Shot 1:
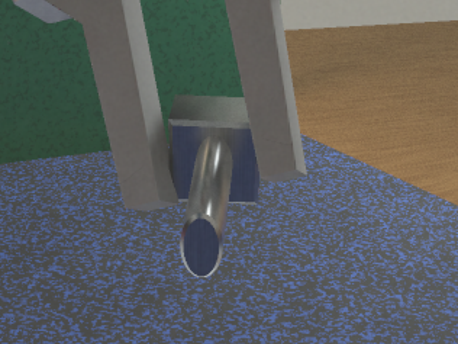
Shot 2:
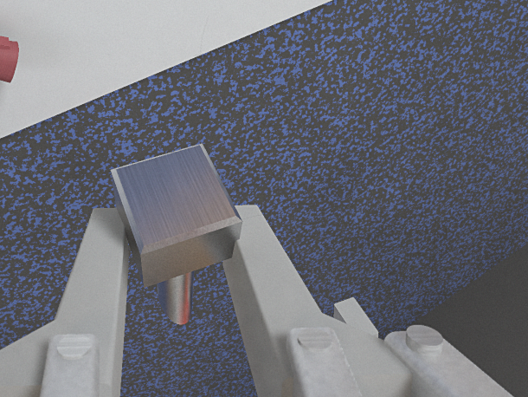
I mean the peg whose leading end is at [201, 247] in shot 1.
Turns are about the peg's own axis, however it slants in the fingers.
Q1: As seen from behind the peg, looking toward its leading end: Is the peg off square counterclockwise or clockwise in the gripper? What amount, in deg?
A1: 18° counterclockwise
